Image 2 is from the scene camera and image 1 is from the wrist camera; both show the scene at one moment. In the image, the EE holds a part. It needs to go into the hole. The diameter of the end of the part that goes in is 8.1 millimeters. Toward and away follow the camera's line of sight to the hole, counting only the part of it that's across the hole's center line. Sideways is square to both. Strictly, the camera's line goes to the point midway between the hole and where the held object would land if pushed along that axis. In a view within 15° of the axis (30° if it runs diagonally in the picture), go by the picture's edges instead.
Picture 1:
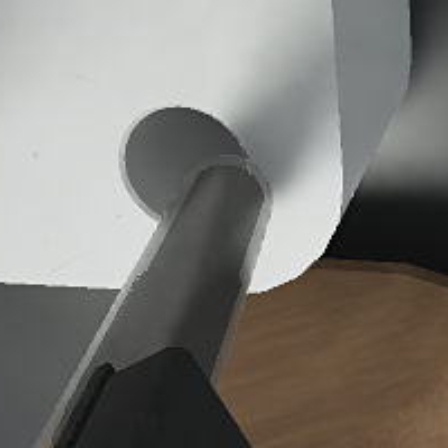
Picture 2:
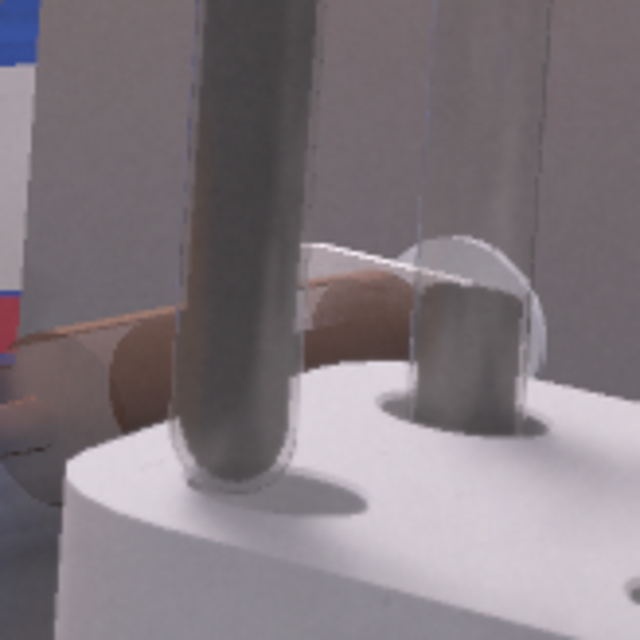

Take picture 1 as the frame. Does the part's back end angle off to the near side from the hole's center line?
Yes
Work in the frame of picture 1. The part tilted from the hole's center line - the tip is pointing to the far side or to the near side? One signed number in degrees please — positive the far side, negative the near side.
+10
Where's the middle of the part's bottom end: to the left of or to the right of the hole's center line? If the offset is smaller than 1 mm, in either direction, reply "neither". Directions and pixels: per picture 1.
Right
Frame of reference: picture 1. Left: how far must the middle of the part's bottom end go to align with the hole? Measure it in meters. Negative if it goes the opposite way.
+0.0042
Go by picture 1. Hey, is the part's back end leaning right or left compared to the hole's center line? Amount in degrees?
5 degrees right
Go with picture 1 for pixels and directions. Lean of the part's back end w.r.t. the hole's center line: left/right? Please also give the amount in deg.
5 degrees right
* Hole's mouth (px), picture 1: (184, 169)
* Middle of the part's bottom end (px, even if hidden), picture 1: (232, 186)
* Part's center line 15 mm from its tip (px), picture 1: (203, 252)
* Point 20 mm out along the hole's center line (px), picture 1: (88, 277)
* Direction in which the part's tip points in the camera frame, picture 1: [0.00, -0.27, 0.96]
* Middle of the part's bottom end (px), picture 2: (229, 487)
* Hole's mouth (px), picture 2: (277, 488)
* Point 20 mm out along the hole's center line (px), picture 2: (298, 183)
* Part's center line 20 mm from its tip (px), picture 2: (248, 197)
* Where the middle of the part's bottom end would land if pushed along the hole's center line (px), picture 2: (228, 496)
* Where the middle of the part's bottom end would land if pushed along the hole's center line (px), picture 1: (234, 183)
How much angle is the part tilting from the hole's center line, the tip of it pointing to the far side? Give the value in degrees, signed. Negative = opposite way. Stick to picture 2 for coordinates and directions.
+11
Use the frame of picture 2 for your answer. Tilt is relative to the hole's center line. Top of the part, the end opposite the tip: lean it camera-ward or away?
Away
